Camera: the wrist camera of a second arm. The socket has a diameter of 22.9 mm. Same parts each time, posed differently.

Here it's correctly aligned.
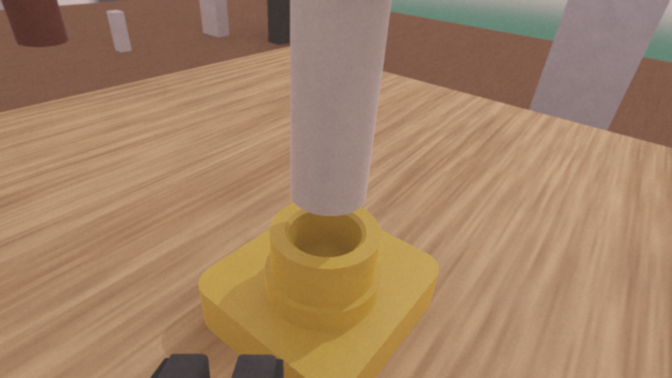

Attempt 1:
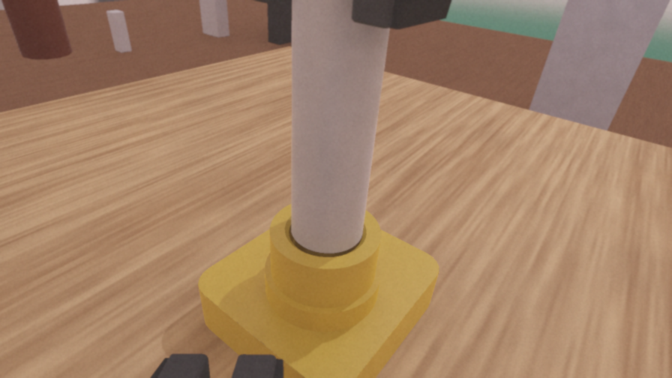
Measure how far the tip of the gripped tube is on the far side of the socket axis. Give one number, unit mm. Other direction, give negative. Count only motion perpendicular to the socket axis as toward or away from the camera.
-0.1
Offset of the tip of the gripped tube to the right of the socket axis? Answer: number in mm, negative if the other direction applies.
0.3
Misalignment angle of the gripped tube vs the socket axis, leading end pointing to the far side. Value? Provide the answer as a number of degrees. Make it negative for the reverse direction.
0
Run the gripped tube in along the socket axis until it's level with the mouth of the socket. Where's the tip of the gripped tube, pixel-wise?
(326, 229)

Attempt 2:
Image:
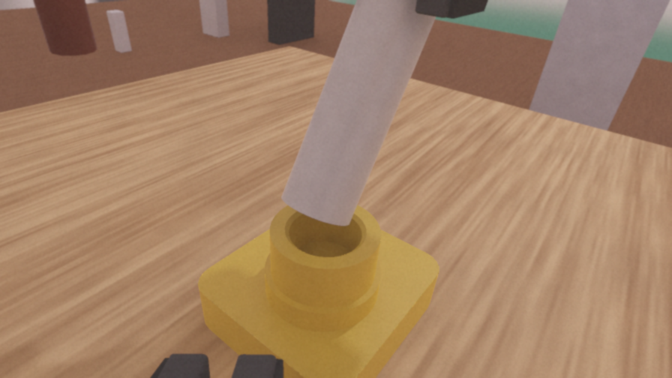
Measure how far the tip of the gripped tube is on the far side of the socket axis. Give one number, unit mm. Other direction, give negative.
1.0
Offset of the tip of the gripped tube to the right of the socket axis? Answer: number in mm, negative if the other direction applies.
-3.4
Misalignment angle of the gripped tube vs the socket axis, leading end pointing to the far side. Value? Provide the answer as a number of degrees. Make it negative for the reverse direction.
-23
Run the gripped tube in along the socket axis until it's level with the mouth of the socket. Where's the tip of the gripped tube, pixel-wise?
(315, 226)

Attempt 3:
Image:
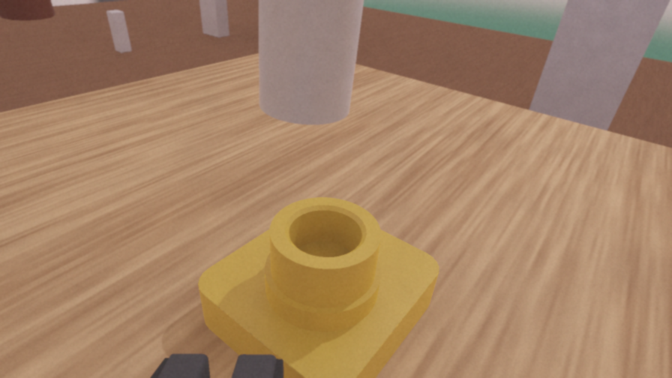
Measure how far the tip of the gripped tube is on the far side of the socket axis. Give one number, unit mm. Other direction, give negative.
-2.9
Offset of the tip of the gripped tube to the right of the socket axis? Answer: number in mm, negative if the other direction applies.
-7.2
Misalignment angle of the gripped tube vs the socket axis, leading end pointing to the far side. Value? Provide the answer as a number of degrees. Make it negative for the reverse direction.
0
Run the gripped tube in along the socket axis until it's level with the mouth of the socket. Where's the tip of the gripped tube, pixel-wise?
(302, 234)

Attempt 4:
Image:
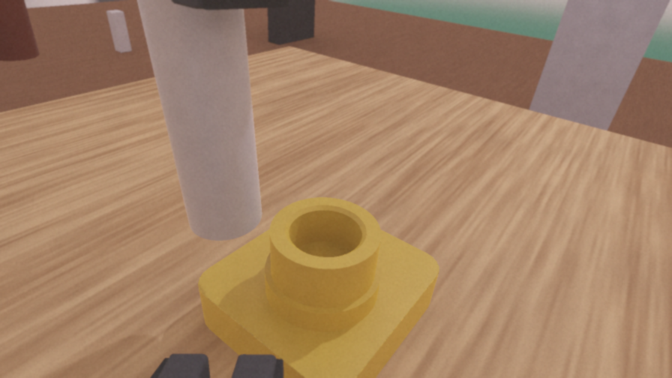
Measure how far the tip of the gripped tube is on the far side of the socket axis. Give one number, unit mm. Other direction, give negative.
7.2
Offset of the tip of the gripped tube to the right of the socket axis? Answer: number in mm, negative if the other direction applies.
-30.6
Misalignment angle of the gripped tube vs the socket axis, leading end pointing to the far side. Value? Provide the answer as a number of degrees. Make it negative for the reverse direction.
1
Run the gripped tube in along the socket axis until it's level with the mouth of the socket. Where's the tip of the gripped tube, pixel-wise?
(226, 218)

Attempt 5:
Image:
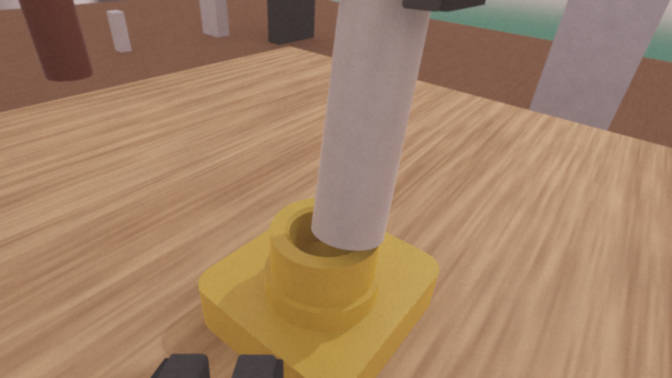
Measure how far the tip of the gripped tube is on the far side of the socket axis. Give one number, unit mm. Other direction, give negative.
-2.9
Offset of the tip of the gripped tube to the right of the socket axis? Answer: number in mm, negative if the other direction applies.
6.7
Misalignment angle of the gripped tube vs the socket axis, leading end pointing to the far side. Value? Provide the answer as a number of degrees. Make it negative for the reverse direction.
-11
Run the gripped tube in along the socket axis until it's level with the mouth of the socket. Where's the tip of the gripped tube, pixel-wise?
(347, 236)

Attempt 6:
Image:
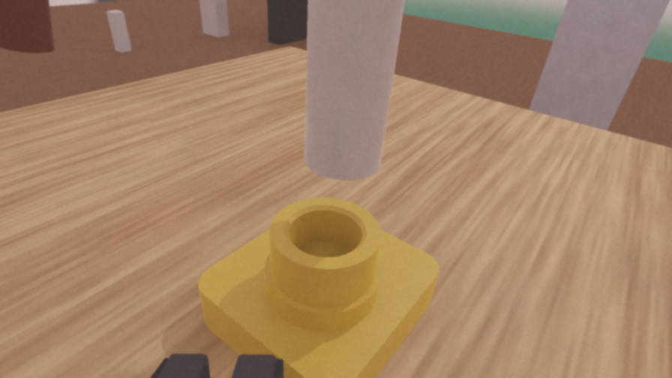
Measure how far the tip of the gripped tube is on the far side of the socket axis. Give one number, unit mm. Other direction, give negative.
4.9
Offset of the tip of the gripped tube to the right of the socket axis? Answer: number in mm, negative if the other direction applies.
3.5
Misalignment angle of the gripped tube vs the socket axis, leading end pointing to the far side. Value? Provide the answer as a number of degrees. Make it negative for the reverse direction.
0
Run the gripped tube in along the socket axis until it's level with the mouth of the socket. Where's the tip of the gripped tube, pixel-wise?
(337, 220)

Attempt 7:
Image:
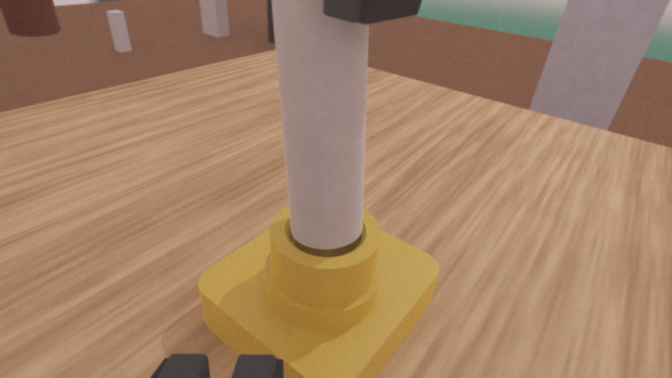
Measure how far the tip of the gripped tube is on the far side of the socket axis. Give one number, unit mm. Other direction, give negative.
-0.2
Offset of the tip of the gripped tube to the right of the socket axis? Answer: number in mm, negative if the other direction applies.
0.2
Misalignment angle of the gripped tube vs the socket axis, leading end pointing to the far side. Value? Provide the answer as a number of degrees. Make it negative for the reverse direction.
-3
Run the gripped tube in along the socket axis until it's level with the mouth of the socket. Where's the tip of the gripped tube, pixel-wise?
(326, 229)
